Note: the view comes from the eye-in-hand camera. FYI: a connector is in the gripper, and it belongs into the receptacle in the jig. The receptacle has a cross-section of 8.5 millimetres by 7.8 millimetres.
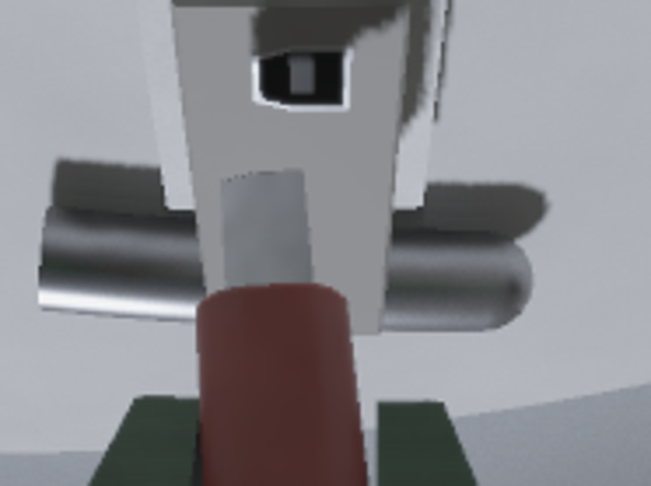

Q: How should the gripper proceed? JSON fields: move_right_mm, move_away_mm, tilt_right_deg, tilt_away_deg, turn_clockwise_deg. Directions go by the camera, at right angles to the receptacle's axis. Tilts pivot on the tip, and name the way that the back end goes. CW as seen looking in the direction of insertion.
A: {"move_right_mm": 3.5, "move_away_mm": -3.0, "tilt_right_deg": -4, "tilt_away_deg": -5, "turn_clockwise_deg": 2}
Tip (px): [263, 191]
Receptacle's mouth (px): [301, 79]
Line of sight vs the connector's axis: 62.4°
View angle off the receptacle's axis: 52.0°
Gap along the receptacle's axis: 10.6 mm
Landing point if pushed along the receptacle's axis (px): [264, 98]
